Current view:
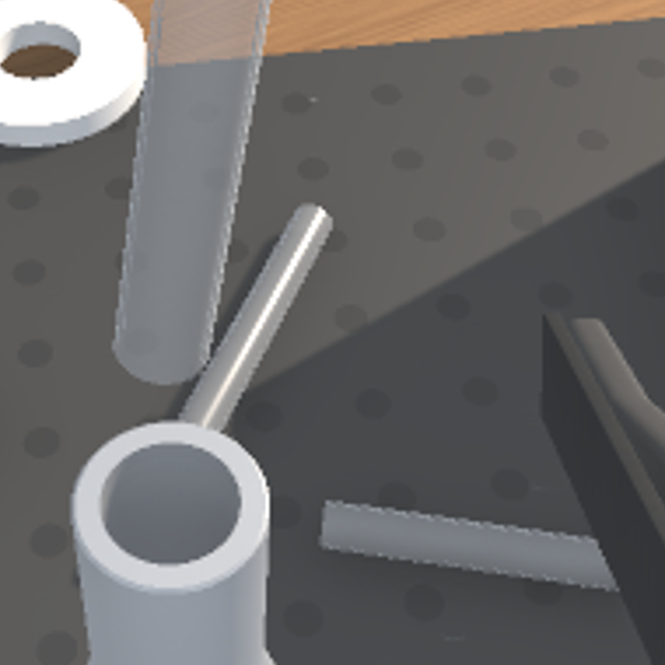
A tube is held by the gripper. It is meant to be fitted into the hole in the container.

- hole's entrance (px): (170, 501)
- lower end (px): (161, 349)
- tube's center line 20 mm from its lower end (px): (187, 172)
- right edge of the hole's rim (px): (240, 498)
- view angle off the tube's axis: 44 degrees
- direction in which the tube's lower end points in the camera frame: [-0.12, 0.74, 0.66]

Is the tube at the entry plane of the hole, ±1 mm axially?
no
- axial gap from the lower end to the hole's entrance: 24 mm
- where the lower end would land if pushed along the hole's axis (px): (168, 499)
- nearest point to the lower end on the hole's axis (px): (163, 351)
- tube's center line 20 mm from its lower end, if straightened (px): (153, 190)

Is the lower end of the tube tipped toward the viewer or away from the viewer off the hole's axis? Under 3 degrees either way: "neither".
toward

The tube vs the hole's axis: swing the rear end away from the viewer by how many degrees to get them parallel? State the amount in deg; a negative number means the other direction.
-6

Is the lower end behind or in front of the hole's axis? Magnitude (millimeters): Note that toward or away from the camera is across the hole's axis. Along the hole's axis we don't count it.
0 mm

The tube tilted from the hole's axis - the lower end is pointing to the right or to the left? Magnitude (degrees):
left, 8 degrees
